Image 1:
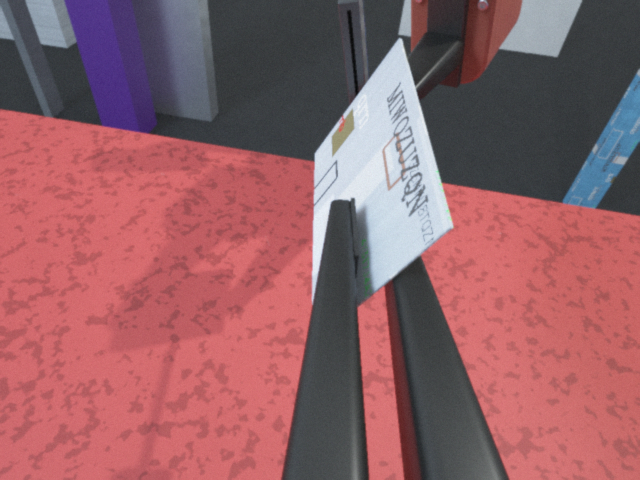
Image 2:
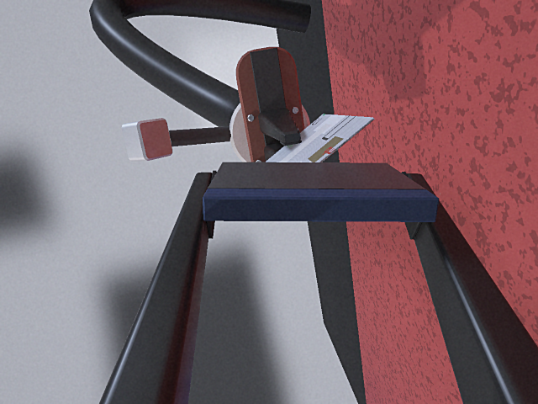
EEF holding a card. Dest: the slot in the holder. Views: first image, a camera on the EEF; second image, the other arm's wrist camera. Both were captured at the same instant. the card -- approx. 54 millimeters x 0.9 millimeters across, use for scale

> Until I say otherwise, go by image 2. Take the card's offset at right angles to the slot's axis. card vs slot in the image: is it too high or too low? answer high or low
high

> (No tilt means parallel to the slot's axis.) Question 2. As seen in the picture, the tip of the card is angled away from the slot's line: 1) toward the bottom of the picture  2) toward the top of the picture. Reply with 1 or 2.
2

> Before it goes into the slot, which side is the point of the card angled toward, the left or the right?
It's angled toward the right.

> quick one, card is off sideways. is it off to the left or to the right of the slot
to the right

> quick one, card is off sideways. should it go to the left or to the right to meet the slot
to the left
